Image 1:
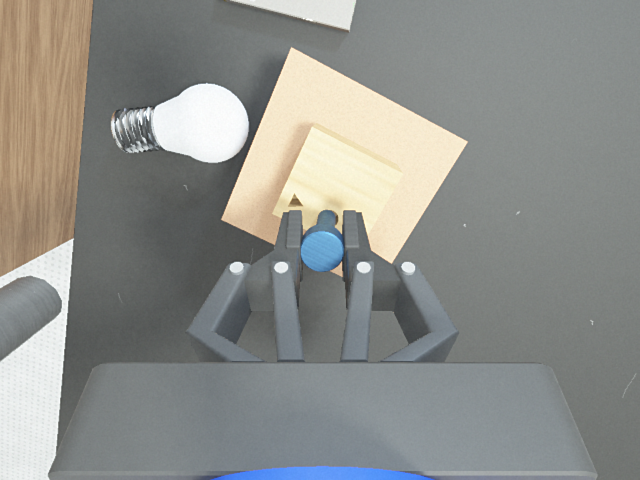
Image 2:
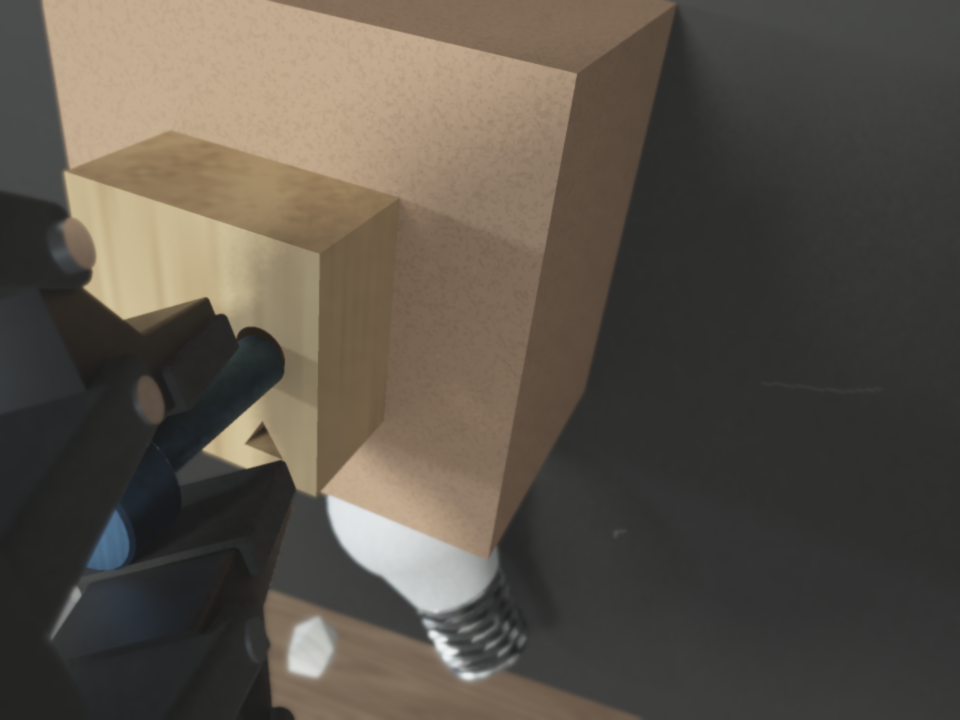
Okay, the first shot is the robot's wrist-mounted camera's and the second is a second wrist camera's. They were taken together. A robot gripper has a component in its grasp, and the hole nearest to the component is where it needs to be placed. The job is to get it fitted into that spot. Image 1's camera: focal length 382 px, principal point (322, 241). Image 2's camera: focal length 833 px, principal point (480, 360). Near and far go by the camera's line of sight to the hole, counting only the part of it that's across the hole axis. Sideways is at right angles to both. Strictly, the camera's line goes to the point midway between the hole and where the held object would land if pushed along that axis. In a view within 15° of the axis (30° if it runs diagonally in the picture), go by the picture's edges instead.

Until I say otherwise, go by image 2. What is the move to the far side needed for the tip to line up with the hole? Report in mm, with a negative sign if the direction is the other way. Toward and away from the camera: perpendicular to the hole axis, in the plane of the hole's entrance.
-0.8
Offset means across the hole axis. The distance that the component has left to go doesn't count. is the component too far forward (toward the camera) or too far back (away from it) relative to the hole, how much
too far back, 0.8 mm
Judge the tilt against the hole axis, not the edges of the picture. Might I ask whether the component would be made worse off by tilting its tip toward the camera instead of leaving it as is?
No
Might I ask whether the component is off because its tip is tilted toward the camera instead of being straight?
No
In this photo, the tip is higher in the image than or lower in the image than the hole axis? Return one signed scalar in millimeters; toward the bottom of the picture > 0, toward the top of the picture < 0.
0.9
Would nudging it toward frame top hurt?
No
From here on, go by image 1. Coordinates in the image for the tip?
(326, 218)
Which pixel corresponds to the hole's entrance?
(329, 218)
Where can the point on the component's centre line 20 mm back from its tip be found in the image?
(324, 235)
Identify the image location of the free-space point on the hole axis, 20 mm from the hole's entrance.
(326, 234)
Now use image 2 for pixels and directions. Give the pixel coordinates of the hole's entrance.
(260, 352)
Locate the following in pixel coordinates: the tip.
(260, 360)
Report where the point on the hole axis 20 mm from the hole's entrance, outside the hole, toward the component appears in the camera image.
(167, 426)
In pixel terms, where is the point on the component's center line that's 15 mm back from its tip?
(195, 413)
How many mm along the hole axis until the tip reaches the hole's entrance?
0.3 mm
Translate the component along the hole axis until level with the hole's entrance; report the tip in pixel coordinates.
(261, 359)
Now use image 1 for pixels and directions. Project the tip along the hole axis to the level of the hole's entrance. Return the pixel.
(326, 218)
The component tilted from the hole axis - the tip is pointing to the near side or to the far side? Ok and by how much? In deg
2 degrees to the near side
